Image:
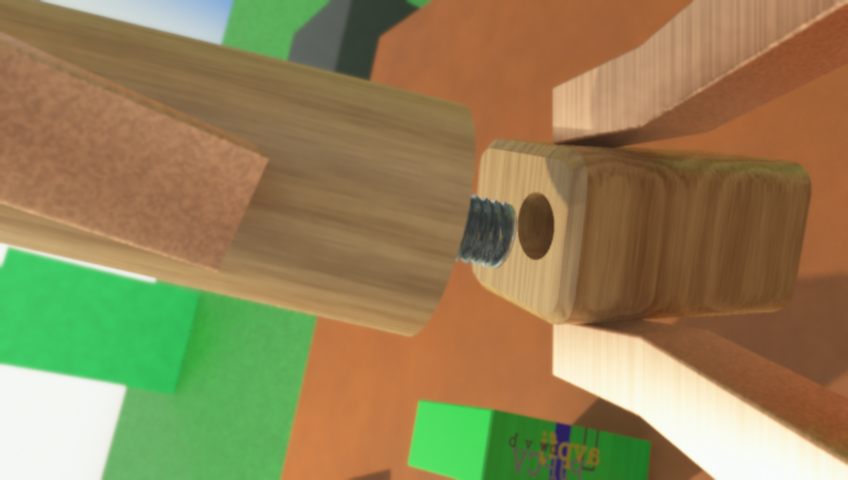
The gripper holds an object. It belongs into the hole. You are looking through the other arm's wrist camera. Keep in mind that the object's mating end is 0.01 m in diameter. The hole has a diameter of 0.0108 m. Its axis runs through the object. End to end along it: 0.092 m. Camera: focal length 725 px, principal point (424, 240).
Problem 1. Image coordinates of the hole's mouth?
(535, 226)
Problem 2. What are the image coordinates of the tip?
(503, 236)
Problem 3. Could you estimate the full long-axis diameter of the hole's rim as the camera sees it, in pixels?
68 px
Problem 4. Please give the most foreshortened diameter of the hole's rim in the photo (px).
37 px
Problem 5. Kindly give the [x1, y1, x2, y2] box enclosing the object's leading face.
[490, 204, 517, 268]
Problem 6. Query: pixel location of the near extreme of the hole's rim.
(554, 225)
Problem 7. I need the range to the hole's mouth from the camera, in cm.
11.6 cm
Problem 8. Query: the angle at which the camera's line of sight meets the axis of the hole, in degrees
57.6°
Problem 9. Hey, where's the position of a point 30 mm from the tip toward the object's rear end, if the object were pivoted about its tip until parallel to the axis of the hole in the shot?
(300, 237)
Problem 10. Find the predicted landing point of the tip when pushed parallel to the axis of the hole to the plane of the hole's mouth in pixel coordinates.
(557, 236)
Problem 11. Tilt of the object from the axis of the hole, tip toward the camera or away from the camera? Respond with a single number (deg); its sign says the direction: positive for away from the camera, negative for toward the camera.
-8.9
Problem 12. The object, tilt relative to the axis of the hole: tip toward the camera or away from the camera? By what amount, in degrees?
Toward, 8.9°
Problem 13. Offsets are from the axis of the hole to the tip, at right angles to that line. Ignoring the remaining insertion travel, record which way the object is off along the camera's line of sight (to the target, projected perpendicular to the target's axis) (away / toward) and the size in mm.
Toward, 6 mm
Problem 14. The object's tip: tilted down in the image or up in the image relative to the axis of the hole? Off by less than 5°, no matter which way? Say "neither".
Down
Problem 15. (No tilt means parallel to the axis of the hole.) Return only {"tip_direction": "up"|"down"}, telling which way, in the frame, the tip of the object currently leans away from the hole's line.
{"tip_direction": "down"}
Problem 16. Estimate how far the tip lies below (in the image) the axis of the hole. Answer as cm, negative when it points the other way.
0.2
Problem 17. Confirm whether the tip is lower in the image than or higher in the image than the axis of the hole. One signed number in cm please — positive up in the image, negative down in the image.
-0.2
